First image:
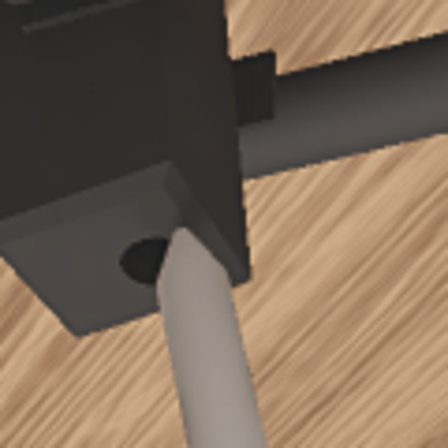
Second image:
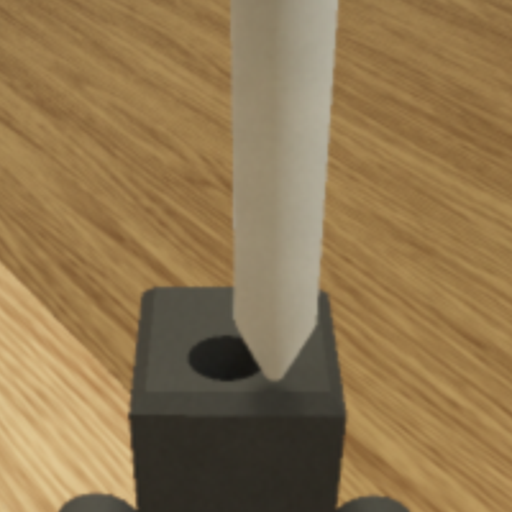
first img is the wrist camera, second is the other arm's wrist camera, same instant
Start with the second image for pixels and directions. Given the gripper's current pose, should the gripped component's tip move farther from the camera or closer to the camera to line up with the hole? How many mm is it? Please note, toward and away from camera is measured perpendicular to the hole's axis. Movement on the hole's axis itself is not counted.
Farther, 5.4 mm
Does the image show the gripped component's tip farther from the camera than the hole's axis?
No
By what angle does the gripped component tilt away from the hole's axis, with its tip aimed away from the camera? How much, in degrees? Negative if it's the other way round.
+6
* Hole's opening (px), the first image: (157, 262)
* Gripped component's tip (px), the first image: (181, 234)
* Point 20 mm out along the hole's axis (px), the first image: (165, 400)
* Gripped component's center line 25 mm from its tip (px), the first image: (219, 409)
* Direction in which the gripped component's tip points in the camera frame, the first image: [-0.20, -0.86, 0.47]
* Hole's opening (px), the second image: (227, 357)
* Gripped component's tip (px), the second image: (274, 373)
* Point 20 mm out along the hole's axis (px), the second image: (227, 187)
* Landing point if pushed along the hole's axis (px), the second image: (273, 387)
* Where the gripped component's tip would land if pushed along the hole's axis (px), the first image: (181, 222)
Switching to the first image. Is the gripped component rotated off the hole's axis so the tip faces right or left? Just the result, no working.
Left
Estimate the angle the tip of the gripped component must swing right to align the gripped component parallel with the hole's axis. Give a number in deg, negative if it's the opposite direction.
+6
